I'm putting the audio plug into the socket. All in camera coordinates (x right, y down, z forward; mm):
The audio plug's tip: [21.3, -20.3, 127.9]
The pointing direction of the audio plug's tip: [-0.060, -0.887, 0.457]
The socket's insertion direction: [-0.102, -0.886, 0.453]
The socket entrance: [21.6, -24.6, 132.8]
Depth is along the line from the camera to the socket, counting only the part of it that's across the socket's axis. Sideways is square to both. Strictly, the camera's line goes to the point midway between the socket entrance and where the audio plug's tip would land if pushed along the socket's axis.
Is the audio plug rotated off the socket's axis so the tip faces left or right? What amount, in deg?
right, 2°

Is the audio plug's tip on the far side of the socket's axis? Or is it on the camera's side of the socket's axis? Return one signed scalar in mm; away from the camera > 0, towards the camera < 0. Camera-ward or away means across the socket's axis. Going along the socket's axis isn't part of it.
-2.7

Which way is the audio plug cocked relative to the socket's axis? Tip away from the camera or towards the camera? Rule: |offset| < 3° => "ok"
ok
